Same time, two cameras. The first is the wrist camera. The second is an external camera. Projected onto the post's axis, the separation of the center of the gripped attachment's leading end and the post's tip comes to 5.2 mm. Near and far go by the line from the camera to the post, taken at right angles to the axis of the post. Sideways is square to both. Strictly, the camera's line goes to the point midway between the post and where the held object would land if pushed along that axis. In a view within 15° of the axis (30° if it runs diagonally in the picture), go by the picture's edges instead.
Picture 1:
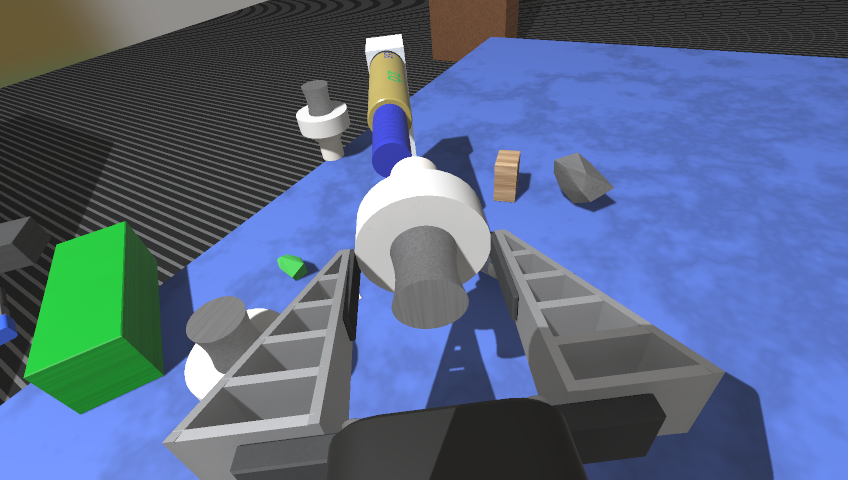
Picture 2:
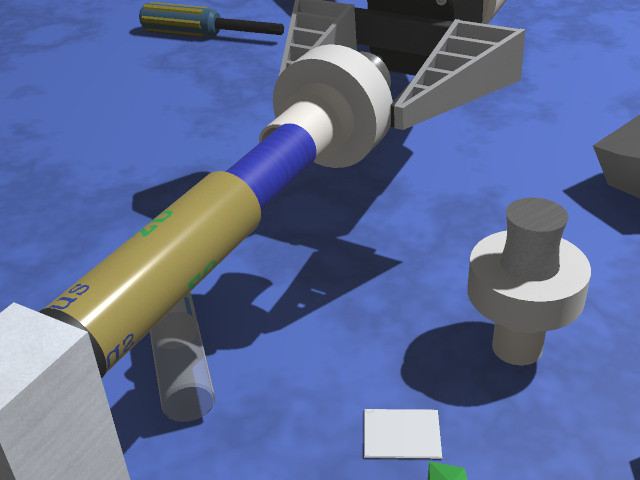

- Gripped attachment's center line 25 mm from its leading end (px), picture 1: x=418, y=211
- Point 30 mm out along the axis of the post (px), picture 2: x=332, y=112
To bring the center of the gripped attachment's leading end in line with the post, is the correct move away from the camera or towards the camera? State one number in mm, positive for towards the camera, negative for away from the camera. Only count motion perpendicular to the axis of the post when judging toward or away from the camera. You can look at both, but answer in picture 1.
6.4
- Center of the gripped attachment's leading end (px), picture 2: x=282, y=150
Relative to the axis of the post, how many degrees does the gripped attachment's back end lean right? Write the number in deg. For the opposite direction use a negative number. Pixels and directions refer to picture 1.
0
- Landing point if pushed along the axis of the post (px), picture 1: x=413, y=171
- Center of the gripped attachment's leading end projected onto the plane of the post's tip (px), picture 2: x=275, y=156
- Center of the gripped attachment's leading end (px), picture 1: x=414, y=178
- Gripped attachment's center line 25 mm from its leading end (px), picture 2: x=314, y=123
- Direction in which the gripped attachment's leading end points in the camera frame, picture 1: [-0.08, -0.67, 0.74]
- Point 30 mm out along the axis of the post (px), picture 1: x=394, y=200
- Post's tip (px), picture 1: x=392, y=161
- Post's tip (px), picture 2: x=295, y=145
